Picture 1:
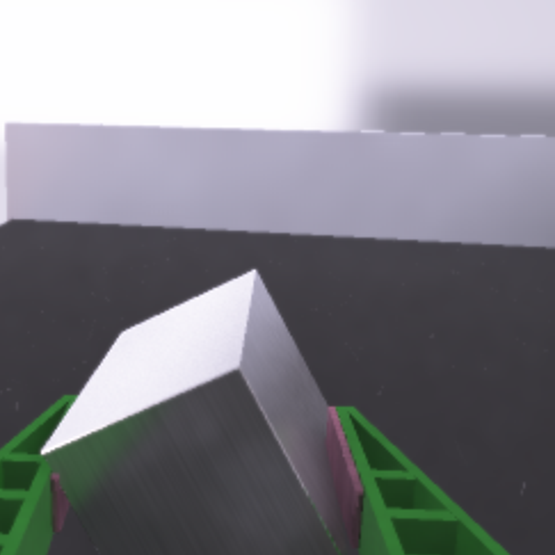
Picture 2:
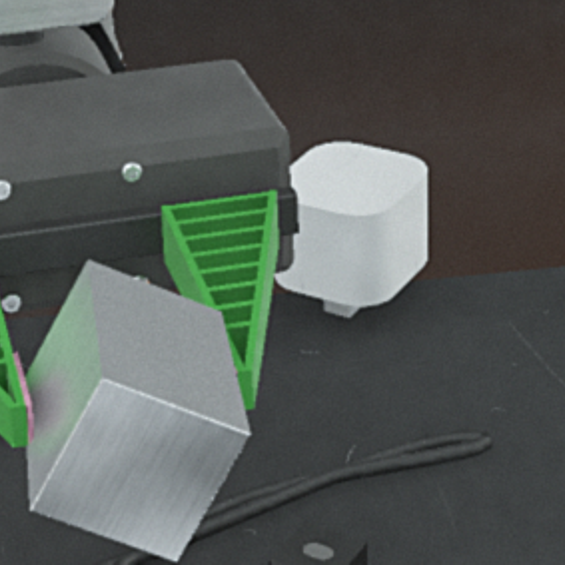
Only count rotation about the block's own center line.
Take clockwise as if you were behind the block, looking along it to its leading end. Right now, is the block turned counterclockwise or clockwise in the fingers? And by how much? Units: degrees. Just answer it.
counterclockwise, 29°

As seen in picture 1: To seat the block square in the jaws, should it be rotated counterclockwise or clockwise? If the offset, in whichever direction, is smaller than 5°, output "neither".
clockwise

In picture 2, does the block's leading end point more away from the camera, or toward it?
toward
